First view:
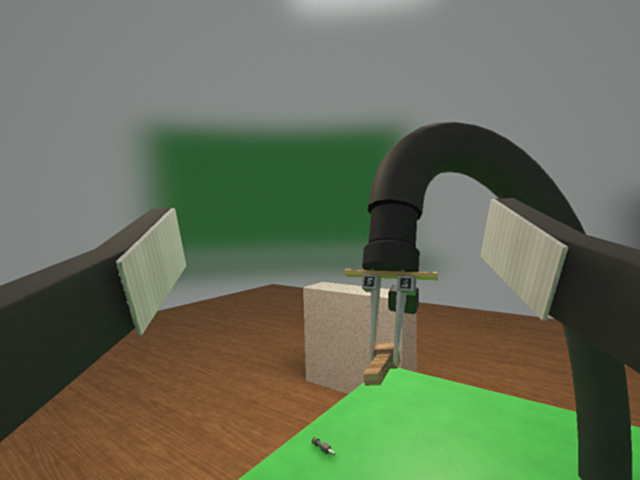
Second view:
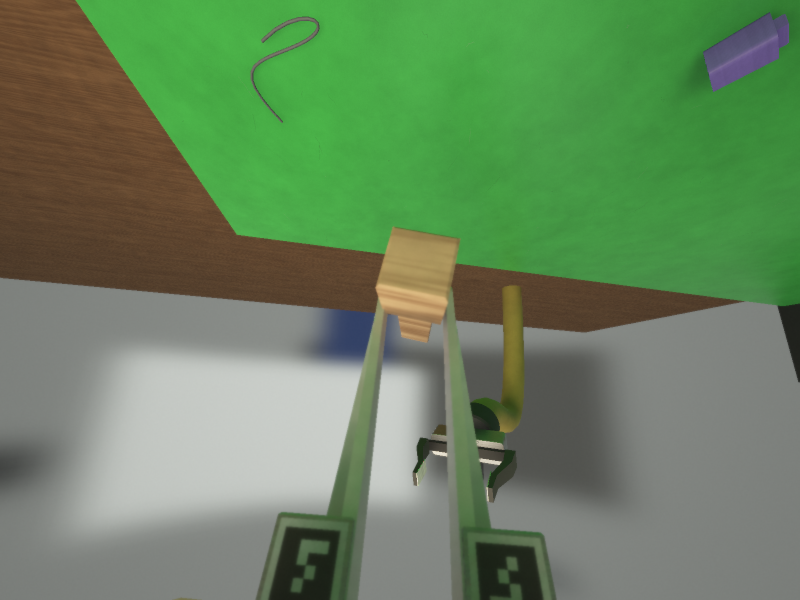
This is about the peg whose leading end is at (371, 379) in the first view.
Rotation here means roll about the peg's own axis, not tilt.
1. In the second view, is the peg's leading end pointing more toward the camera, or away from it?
Away
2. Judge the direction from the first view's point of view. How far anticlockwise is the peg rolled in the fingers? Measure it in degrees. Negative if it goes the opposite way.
11
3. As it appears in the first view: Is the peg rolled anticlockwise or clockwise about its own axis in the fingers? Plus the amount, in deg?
Anticlockwise, 11 degrees
